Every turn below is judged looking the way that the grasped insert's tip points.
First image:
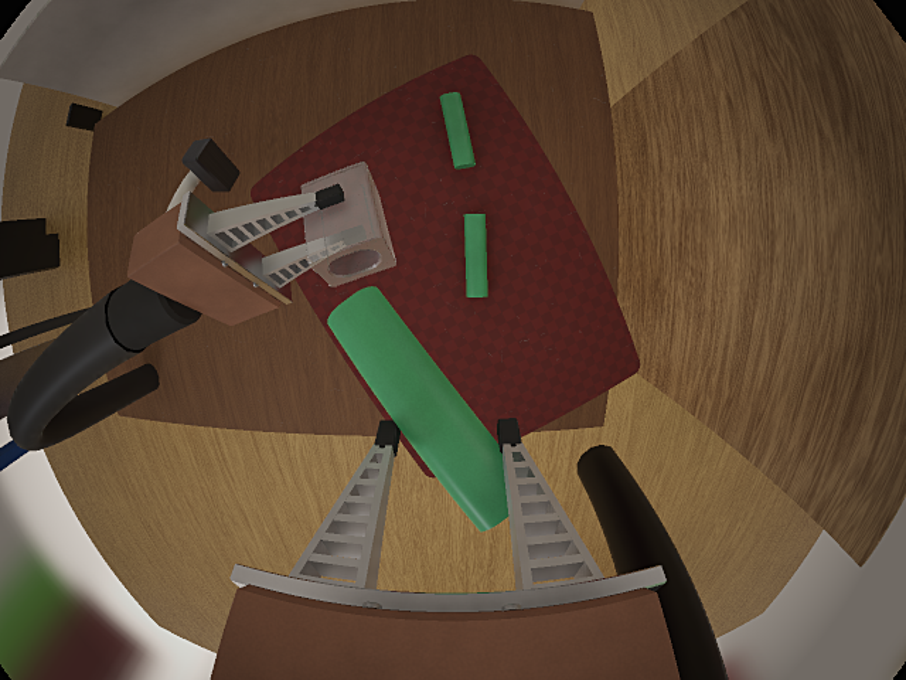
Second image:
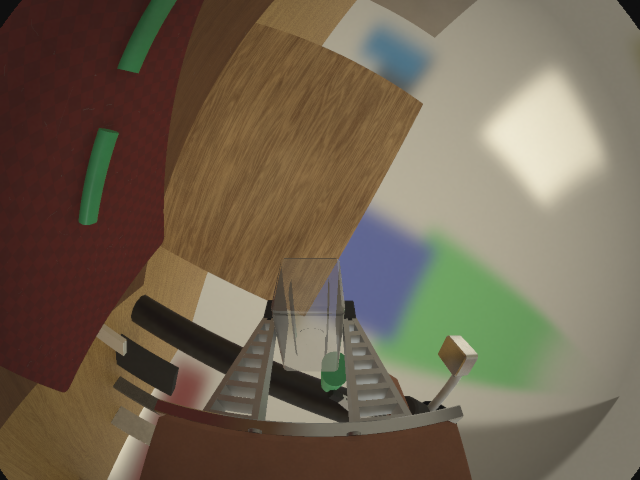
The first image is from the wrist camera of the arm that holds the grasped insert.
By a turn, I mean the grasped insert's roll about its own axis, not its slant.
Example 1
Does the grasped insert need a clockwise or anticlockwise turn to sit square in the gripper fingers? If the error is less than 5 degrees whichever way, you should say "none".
none
